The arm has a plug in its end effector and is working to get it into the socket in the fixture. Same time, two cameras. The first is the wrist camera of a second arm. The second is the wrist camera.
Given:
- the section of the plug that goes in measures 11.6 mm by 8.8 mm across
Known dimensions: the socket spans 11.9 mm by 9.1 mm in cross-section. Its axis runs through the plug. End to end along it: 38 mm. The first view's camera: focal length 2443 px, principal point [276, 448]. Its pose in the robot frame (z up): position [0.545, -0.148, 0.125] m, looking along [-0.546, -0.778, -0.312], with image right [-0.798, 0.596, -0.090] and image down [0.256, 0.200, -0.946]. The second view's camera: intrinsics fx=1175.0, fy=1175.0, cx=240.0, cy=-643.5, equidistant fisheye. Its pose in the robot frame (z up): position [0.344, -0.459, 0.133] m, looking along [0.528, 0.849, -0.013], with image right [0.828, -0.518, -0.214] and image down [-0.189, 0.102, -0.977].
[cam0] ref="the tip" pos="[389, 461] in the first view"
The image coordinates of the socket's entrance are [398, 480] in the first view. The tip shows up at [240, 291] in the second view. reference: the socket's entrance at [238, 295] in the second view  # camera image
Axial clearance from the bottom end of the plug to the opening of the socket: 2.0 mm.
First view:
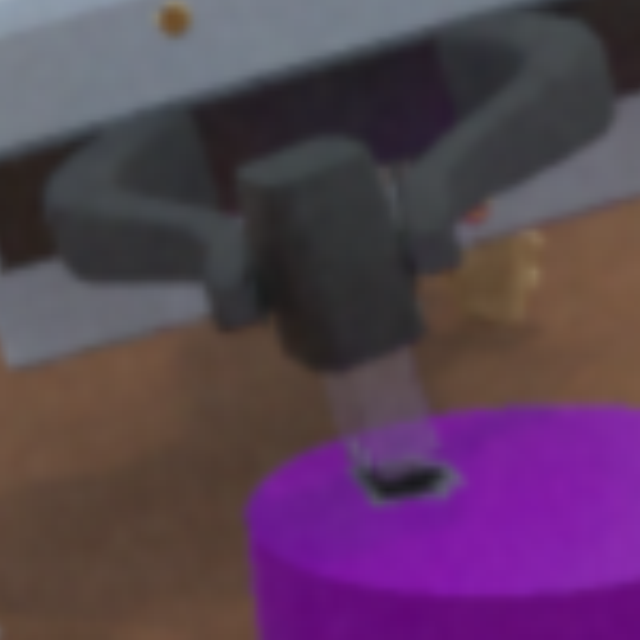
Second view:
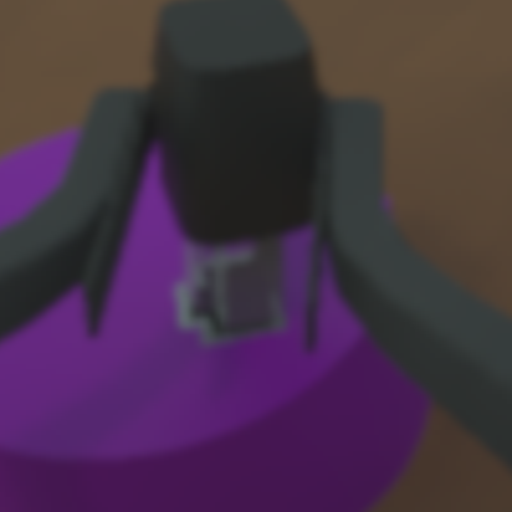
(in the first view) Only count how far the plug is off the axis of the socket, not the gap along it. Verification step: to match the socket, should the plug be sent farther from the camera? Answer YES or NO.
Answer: NO
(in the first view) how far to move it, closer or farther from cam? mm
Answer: closer, 1 mm
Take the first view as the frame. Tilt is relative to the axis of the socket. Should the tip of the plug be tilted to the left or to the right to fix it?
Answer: The tip should be tilted to the left.
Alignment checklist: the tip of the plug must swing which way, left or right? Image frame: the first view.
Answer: left
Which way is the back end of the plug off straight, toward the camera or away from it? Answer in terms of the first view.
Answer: Toward the camera, by 2°.
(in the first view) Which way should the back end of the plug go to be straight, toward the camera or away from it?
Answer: Away from the camera, by 2°.
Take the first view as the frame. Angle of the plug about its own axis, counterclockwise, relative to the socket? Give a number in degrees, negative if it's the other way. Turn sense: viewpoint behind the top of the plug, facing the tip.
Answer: 10
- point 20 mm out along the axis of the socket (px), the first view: [385, 317]
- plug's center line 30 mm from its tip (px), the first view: [319, 225]
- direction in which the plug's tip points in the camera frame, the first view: [0.28, 0.90, 0.34]
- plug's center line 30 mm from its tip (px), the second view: [234, 90]
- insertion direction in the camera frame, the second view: [0.21, 0.98, 0.01]
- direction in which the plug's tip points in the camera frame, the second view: [0.02, 1.00, -0.01]
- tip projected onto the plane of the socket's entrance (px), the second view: [244, 302]
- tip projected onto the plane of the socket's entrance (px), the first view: [391, 477]
